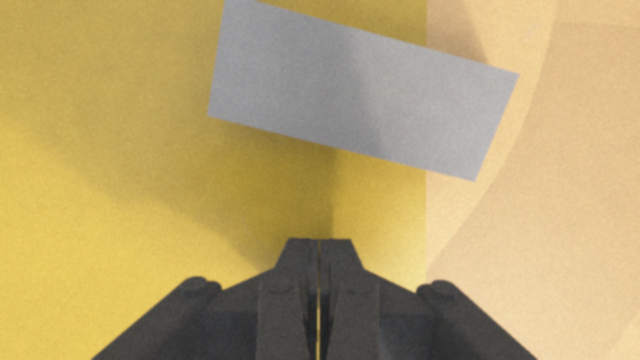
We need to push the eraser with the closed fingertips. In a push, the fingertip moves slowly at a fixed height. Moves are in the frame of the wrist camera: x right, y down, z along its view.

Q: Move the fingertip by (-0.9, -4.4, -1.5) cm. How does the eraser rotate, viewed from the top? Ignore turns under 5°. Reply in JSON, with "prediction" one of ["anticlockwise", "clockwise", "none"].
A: {"prediction": "clockwise"}
